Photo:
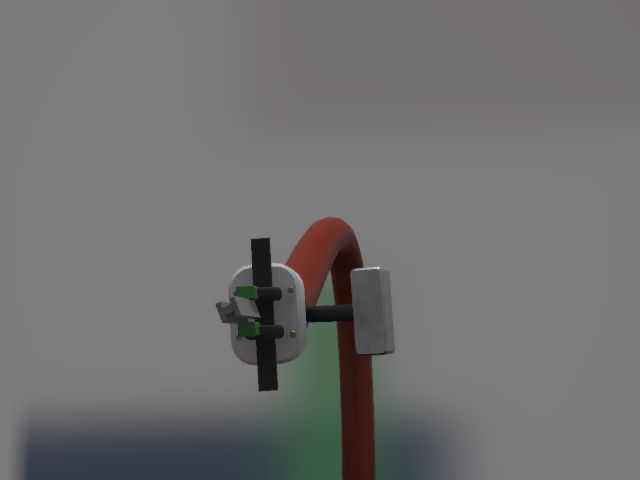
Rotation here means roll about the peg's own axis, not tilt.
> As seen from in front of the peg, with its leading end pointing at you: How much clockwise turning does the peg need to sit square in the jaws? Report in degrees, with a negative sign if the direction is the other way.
18

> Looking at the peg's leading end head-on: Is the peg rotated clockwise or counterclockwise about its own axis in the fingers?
Counterclockwise

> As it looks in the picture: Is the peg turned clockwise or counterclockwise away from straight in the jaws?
Counterclockwise

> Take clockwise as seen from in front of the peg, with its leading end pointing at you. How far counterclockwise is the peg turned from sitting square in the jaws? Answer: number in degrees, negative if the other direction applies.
18

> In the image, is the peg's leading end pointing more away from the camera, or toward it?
Toward
